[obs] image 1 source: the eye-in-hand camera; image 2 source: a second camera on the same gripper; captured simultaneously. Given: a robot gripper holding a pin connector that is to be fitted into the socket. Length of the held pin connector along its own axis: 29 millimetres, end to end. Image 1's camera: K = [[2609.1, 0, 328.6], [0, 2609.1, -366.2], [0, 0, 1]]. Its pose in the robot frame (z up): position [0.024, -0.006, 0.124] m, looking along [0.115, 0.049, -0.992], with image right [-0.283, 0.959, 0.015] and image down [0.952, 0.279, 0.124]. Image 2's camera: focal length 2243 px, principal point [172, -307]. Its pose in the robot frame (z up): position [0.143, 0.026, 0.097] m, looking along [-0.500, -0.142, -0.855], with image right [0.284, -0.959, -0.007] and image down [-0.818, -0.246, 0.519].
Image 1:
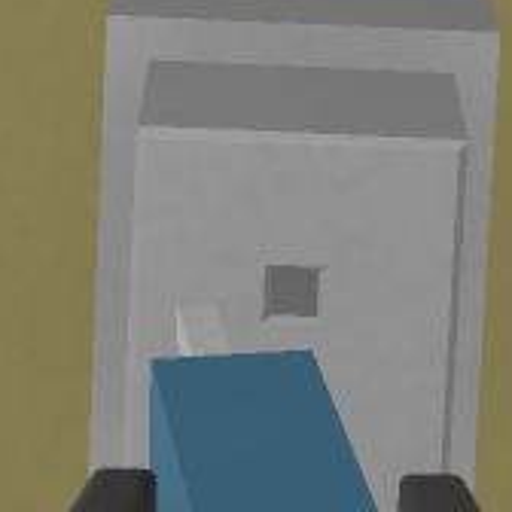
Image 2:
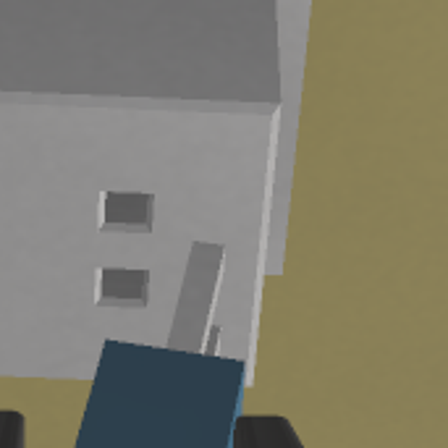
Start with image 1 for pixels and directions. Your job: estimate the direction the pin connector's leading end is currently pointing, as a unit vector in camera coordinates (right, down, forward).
[-0.19, -0.18, 0.97]

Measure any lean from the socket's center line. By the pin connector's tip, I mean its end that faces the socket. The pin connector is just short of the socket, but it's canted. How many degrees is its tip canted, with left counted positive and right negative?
+10°

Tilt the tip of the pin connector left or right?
Right

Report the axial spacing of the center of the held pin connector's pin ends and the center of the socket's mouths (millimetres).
2.9

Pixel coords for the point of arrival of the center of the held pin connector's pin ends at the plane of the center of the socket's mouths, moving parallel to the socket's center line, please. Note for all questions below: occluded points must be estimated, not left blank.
[196, 352]

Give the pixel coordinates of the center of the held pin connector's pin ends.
[194, 380]

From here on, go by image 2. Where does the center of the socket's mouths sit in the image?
[123, 250]

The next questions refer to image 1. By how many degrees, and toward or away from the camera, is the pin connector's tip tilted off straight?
3 degrees, toward the camera.

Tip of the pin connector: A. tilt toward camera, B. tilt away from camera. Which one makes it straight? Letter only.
B

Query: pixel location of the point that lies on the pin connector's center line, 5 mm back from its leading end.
[211, 438]

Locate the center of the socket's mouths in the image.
[291, 353]

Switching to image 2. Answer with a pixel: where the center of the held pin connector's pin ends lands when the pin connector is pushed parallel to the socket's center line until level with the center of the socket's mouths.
[206, 252]

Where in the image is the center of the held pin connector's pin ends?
[206, 296]

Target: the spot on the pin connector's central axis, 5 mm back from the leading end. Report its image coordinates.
[188, 372]

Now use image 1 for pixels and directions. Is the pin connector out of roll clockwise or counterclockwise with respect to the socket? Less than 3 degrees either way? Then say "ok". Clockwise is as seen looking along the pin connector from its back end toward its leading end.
ok
